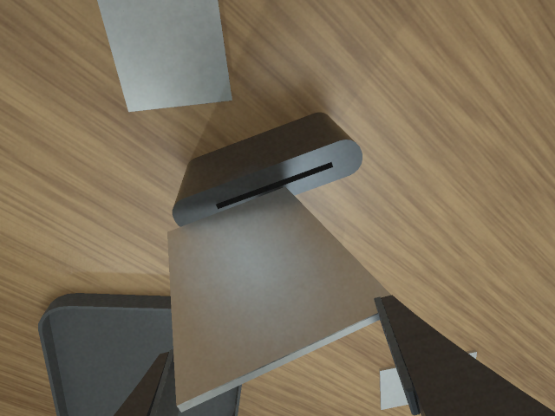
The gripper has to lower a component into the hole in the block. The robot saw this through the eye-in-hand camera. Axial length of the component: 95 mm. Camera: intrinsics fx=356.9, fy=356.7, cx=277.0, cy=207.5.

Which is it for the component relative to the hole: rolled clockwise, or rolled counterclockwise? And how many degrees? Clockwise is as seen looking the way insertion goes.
4 degrees clockwise
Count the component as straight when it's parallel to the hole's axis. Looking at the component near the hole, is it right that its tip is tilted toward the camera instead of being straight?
No
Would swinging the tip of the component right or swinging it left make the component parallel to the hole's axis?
right
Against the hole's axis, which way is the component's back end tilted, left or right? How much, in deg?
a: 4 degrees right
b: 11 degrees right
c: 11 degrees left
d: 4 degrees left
b
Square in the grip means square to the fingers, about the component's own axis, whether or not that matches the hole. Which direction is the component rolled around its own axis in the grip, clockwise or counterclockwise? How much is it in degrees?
4 degrees clockwise
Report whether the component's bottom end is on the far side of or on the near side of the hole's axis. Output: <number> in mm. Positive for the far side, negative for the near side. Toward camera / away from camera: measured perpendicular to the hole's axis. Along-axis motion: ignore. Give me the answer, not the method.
8.2
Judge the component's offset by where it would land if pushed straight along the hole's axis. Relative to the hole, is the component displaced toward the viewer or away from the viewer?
Away from the viewer
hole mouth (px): (273, 185)
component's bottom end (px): (228, 210)
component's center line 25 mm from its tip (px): (239, 233)
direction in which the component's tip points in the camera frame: [-0.29, -0.37, 0.88]
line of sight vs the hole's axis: 24 degrees
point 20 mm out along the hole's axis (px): (278, 203)
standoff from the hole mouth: 6.3 mm
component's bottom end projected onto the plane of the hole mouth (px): (229, 205)
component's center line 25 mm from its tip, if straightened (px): (227, 238)
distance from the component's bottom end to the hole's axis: 24.5 mm
